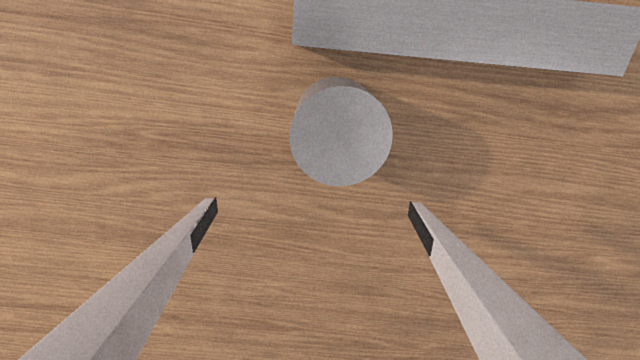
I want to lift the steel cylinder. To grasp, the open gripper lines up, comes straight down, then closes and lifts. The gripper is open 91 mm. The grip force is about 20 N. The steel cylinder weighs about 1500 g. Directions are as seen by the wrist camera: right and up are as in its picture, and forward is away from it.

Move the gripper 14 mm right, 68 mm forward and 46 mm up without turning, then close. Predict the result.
It's held firmly, and lifts cleanly.

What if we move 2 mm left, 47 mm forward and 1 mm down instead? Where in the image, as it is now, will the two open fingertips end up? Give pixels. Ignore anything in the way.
(238, 199) and (384, 202)

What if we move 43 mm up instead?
(217, 114) and (408, 118)

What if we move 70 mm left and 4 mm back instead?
(63, 205) and (261, 209)

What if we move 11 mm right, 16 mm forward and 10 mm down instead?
(247, 221) and (420, 224)

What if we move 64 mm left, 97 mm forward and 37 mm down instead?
(174, 242) and (291, 244)

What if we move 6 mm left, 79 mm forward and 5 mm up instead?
(244, 188) and (370, 191)

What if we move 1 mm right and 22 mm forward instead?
(231, 201) and (398, 204)

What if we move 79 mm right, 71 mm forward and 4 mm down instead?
(363, 202) and (493, 204)
